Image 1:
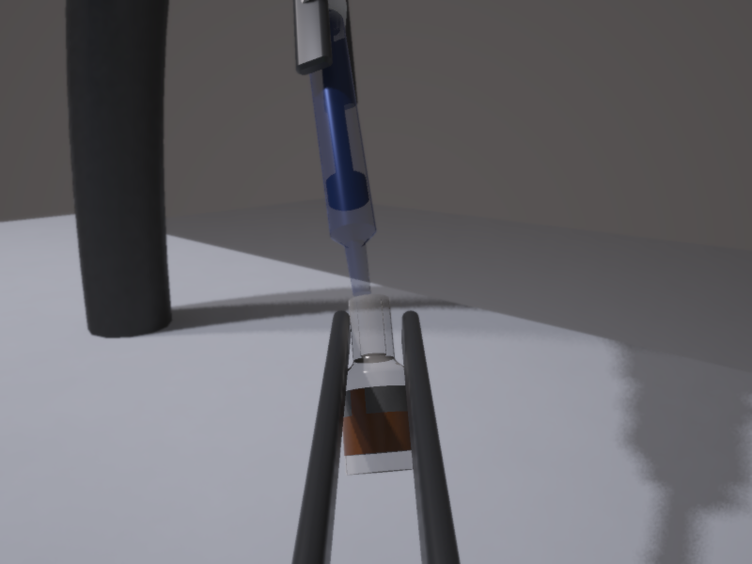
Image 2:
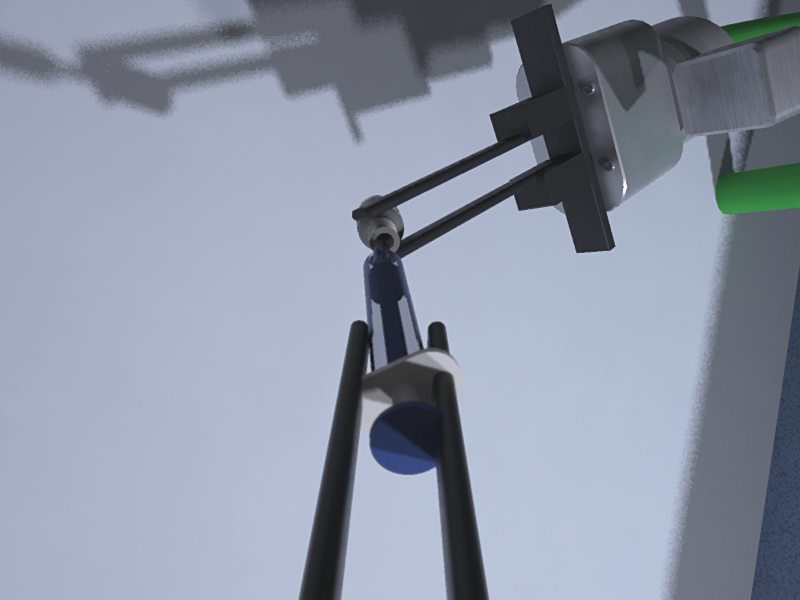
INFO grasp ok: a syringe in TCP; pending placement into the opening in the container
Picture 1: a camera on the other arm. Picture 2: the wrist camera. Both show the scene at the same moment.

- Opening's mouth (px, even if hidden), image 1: (369, 300)
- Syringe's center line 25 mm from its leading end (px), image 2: (384, 279)
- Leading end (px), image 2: (380, 250)
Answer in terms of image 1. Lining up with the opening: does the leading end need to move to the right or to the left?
Right
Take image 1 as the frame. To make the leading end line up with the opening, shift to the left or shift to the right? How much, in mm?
1.6 mm right
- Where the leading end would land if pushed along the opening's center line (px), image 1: (362, 303)
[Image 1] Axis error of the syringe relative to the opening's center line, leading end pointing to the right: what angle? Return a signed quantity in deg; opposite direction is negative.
3
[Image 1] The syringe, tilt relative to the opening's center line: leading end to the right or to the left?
Right
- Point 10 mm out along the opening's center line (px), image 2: (387, 249)
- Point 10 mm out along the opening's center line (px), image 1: (365, 260)
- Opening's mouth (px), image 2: (384, 241)
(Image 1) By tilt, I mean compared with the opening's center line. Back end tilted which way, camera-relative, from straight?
Away from the camera.
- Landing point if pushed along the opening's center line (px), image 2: (379, 248)
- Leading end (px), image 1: (362, 294)
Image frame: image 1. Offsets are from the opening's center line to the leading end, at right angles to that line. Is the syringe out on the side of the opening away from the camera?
Yes
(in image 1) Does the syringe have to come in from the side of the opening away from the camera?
Yes
